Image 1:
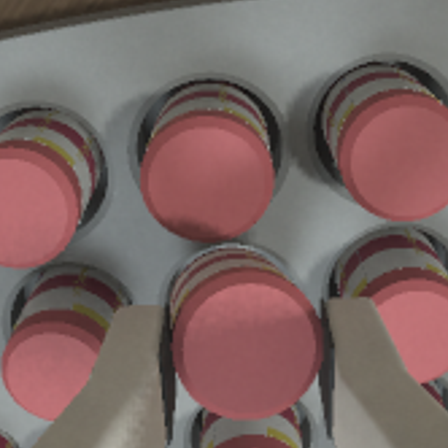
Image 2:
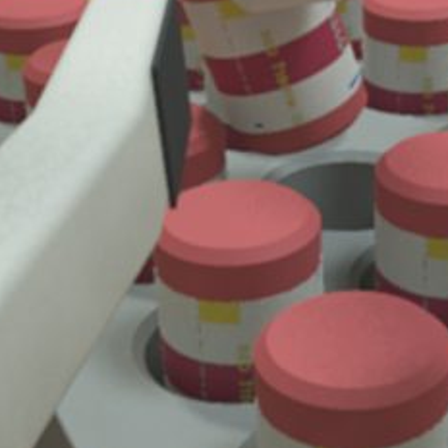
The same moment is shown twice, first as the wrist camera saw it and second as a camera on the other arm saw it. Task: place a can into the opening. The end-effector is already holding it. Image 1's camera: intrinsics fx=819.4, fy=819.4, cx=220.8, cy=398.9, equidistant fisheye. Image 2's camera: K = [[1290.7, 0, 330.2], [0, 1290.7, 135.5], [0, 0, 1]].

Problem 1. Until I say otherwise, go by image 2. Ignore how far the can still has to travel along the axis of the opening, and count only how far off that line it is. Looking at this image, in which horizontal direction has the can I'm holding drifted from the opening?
To the left.
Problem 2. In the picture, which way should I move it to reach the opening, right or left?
right
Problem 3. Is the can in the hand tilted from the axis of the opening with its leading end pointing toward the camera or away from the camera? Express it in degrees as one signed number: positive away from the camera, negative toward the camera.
1
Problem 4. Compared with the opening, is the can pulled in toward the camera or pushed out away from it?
Pulled in
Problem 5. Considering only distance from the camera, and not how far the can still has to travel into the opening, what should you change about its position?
Move it farther from the camera
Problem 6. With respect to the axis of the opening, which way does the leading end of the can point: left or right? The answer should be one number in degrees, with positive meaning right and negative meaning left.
17
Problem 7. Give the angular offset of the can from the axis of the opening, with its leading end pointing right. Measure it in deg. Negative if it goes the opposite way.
17
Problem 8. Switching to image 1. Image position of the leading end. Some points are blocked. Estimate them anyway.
(230, 306)
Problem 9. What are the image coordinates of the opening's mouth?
(232, 309)
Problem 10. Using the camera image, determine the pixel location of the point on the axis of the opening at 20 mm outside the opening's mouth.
(232, 347)
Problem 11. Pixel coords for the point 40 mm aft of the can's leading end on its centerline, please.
(247, 344)
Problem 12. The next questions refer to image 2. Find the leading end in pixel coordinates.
(304, 125)
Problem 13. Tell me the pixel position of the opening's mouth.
(347, 188)
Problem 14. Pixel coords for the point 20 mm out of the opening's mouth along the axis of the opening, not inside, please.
(345, 103)
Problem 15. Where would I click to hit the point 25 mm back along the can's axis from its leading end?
(265, 18)
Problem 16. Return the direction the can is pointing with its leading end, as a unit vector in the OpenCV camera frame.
[0.31, 0.86, 0.41]
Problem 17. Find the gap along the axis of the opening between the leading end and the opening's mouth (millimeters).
17 mm
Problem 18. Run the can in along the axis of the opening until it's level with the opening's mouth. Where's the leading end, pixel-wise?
(307, 196)
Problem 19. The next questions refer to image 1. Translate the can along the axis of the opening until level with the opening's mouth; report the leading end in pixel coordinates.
(230, 277)
